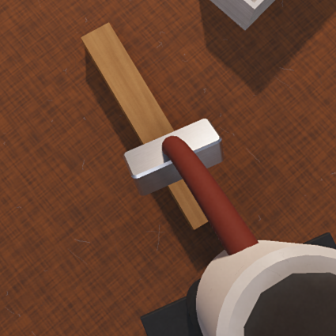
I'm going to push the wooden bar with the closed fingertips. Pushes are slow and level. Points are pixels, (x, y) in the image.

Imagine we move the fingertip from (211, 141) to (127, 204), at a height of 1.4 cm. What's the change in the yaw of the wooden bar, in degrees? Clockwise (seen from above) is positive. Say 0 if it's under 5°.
36
